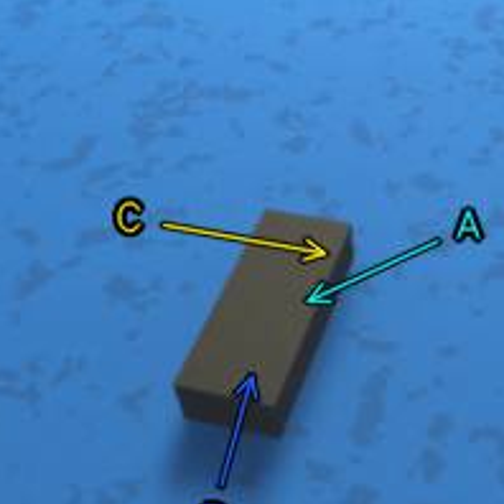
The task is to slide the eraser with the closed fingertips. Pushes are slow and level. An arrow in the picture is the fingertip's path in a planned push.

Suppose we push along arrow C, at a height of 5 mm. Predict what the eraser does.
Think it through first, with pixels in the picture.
The push goes from (163, 224) to (324, 253).
In the picture, it goes mostly right.
The center of mass is at (272, 315).
The push's line passes above the center of mass.
Pushing right, above the center of mass, turns it clockwise.
Answer: It slides, and turns clockwise by about 40° (seen from above).
